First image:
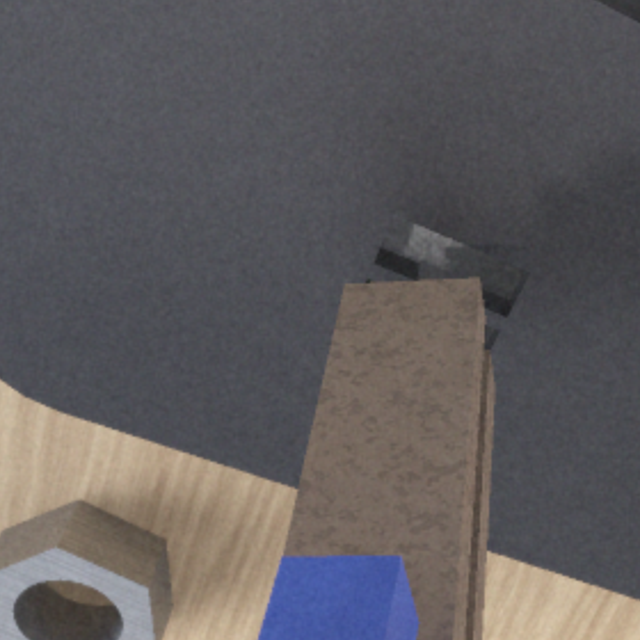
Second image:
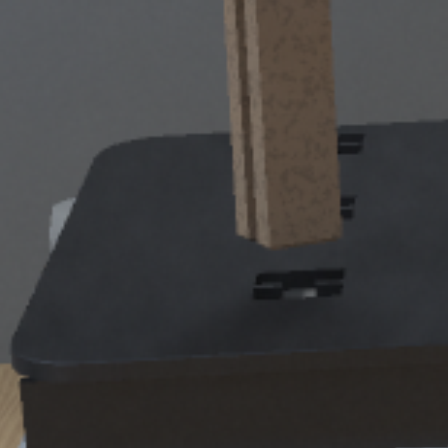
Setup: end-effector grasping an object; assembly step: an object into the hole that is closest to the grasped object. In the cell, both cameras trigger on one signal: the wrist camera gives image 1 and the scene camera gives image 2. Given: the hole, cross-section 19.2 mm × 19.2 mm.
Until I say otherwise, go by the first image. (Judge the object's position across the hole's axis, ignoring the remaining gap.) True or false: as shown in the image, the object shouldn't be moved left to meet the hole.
True
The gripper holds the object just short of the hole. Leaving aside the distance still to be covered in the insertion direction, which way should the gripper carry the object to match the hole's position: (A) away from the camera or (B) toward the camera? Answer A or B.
A
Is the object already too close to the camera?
Yes
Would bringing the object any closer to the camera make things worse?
Yes
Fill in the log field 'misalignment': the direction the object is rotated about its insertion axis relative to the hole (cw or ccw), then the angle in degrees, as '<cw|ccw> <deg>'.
ccw 28.4
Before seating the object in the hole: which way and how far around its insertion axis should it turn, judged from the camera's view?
clockwise 28.4°
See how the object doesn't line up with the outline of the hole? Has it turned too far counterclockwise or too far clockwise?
counterclockwise
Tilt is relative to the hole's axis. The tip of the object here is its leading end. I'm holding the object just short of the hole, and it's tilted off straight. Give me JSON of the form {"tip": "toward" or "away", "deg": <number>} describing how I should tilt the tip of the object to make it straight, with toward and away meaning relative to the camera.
{"tip": "toward", "deg": 4.3}
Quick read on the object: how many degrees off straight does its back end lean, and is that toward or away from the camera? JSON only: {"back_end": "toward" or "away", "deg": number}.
{"back_end": "toward", "deg": 4.3}
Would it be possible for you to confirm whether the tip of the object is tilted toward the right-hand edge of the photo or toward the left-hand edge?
It is tilted toward the left-hand edge.
